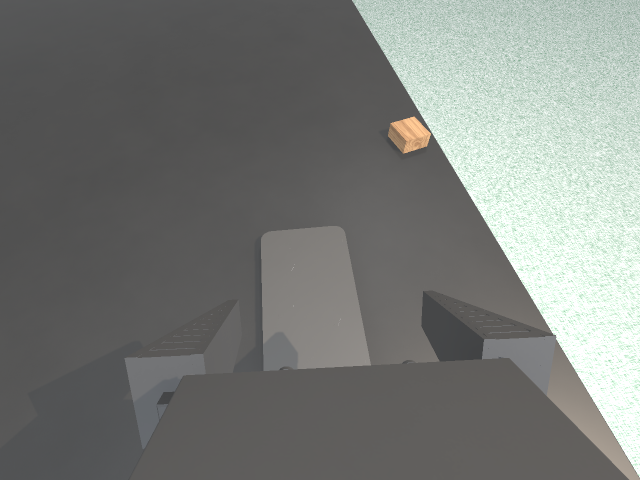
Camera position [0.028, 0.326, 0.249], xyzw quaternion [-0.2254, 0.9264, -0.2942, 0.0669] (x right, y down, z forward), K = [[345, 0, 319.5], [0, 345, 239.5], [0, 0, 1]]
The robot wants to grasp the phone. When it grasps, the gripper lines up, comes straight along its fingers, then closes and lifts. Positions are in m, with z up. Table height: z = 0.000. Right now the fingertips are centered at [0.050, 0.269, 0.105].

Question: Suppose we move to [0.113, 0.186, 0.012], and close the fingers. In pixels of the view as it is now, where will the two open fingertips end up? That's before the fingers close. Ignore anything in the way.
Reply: [255, 244] and [352, 241]

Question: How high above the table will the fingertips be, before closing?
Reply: 0.012 m

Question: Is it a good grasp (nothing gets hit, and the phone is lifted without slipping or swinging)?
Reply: Yes

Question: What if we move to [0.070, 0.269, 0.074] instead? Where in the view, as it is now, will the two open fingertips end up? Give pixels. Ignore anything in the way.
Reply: [219, 324] and [371, 316]

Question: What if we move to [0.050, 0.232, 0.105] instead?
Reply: [283, 255] and [444, 248]

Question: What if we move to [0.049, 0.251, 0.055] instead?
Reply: [275, 327] and [412, 320]
